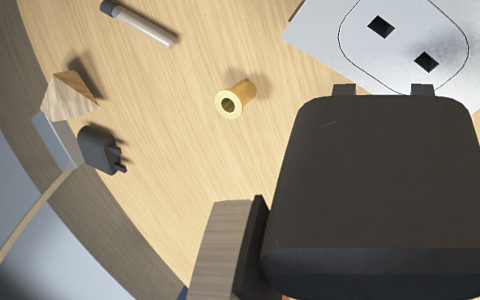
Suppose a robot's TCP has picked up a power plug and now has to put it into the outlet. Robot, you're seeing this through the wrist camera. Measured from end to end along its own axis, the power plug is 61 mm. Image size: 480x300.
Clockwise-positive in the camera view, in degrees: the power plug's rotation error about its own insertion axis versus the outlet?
-40°
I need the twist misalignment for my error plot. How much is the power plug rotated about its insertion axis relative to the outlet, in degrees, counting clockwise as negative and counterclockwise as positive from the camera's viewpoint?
40°
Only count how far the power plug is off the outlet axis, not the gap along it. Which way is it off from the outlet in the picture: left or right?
Left
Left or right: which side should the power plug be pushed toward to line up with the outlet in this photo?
right
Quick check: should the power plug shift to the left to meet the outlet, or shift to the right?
It should shift to the right.
